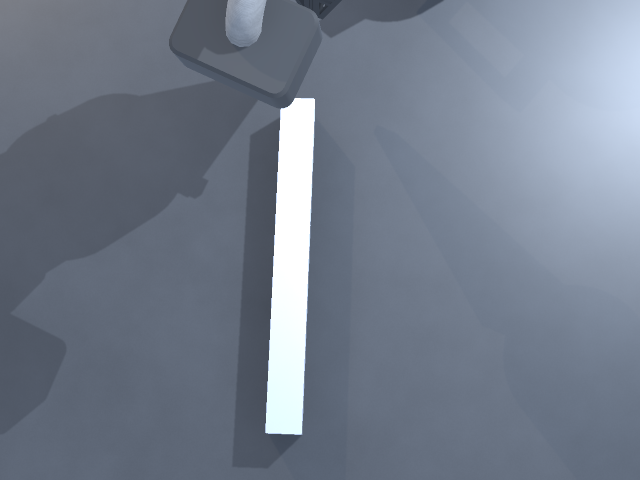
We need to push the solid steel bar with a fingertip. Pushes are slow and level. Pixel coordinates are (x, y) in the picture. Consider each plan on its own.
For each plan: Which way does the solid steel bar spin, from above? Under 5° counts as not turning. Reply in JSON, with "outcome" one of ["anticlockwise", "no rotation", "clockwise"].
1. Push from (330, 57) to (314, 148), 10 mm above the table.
{"outcome": "no rotation"}
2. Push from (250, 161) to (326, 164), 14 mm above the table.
{"outcome": "clockwise"}
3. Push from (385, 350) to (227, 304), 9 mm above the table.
{"outcome": "clockwise"}
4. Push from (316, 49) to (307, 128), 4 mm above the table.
{"outcome": "no rotation"}
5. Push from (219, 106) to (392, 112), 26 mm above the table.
{"outcome": "clockwise"}
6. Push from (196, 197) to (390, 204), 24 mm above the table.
{"outcome": "clockwise"}
